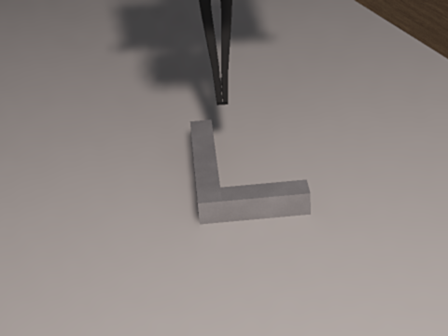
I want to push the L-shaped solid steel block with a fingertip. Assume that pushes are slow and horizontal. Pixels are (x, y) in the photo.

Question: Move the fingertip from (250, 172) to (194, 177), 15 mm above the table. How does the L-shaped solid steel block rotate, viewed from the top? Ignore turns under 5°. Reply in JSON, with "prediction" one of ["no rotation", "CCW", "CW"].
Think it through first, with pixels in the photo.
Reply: In the photo, it goes mostly left.
The center of mass is at (226, 179).
The push's line passes through the center of mass.
Pushing left, through the center of mass, slides it with almost no turn.
Answer: {"prediction": "no rotation"}
